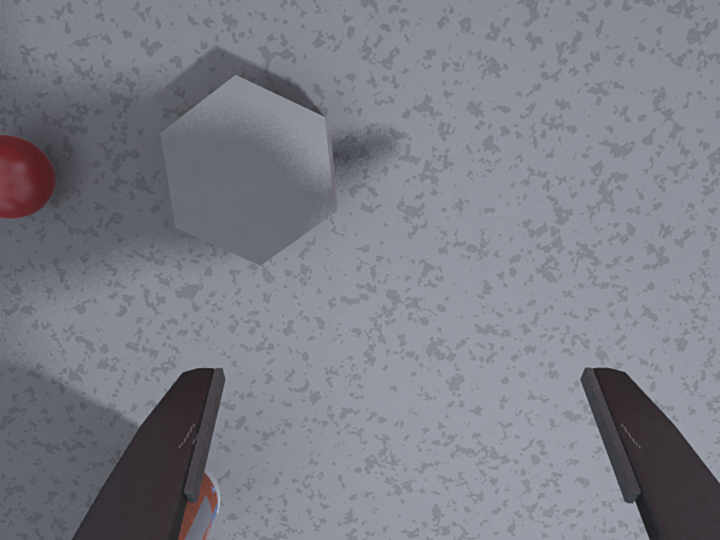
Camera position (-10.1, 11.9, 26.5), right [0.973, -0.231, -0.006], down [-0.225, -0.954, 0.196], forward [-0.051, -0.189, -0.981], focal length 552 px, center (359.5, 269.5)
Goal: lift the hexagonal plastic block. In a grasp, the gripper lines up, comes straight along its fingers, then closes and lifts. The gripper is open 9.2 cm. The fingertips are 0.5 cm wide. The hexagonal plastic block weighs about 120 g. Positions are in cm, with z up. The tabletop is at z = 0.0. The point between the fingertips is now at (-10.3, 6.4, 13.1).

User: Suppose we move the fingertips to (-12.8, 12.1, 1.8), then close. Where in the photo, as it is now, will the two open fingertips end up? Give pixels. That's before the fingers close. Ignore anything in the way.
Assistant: (198, 170) and (407, 169)

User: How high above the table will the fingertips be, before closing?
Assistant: 1.8 cm

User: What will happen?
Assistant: A finger hits the hexagonal plastic block on the way in.
